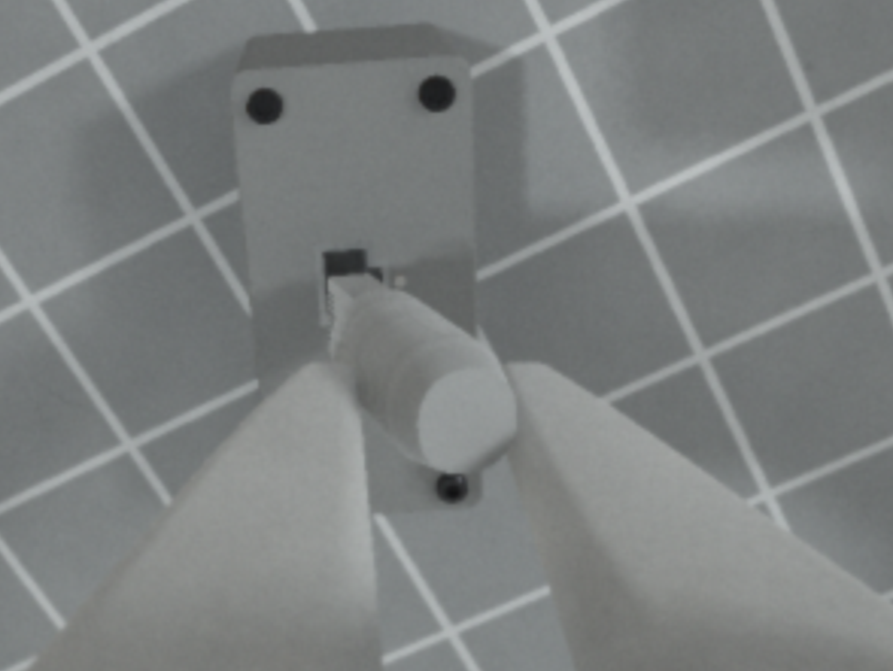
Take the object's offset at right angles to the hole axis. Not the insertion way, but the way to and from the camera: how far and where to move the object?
2 mm closer to the camera
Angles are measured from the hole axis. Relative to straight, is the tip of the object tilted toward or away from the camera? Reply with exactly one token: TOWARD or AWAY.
AWAY
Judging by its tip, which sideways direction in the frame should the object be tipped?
Right
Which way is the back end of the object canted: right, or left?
It's canted right.
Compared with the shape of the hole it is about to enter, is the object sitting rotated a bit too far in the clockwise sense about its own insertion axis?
Yes
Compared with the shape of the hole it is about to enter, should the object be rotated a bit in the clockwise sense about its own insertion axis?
No
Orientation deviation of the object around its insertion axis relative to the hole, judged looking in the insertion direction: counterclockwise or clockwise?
clockwise
